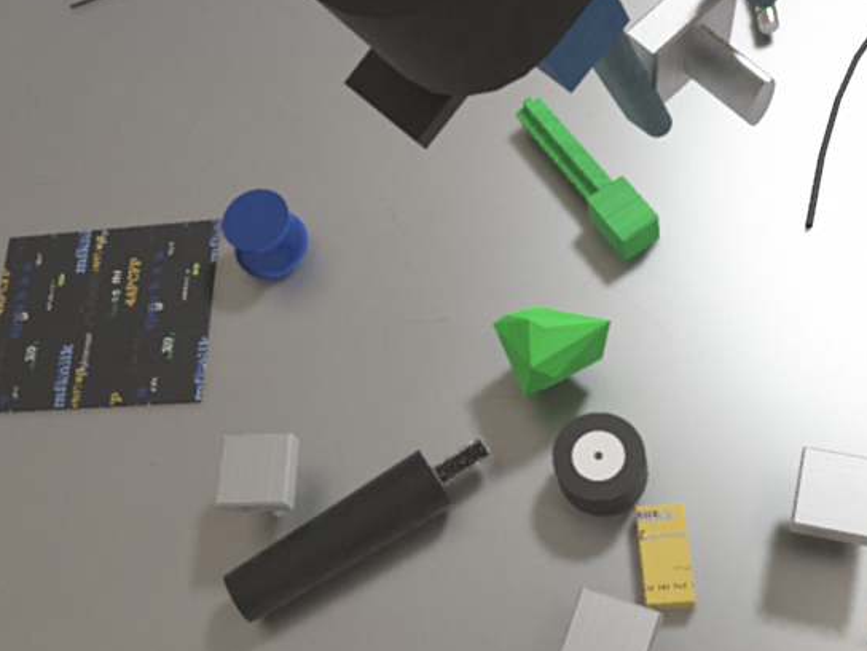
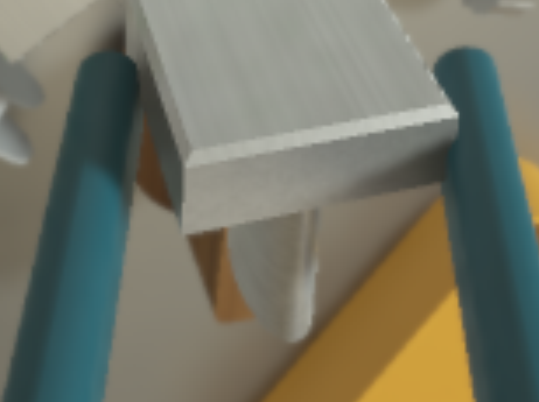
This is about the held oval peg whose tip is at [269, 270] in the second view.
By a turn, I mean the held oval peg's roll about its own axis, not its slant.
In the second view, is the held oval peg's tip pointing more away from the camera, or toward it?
Away
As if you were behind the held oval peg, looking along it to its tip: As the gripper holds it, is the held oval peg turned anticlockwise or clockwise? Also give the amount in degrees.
17° anticlockwise
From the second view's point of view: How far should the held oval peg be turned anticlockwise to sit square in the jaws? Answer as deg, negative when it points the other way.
-17
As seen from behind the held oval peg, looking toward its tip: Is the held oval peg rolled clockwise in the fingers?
No
